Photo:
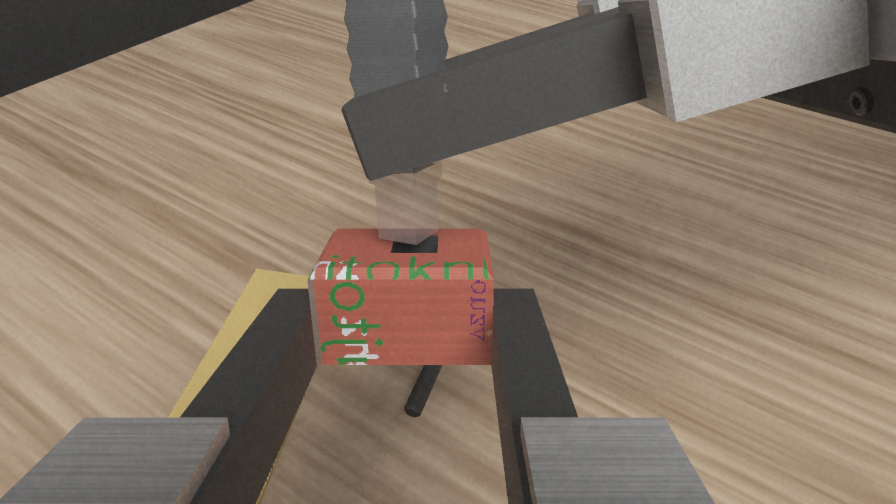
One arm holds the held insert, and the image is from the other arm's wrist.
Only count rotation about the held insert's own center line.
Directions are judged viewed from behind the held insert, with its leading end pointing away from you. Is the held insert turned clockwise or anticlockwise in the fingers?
clockwise
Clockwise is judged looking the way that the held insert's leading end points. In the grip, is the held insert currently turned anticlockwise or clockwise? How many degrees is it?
27° clockwise
